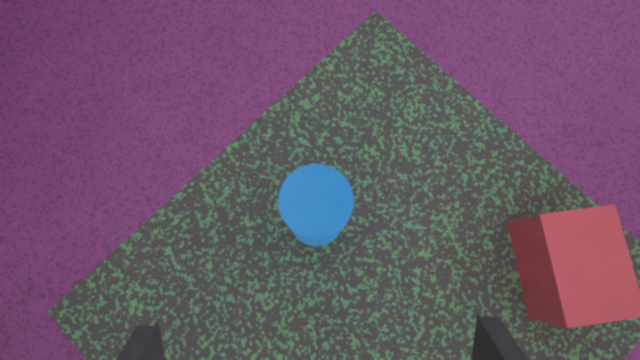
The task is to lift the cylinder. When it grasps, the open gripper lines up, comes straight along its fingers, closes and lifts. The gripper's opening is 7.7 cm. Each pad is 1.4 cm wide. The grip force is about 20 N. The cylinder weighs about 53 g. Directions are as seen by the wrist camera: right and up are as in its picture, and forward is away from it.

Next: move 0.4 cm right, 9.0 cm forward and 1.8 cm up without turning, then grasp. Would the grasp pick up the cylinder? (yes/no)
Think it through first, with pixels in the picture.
Open fingertips: (246, 228) and (411, 224)
Their height above the table: 5.4 cm
Way in: clear.
The fingers overlap it by 2.2 cm from their tips.
Width at the pads: 2.9 cm
Once gripped, the pads press on it about 15° from head-on.
Weight: about 53 g
Center of mass: (316, 211)
The pads can hold that.
Answer: yes

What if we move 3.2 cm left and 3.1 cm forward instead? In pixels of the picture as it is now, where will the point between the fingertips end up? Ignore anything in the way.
(221, 303)
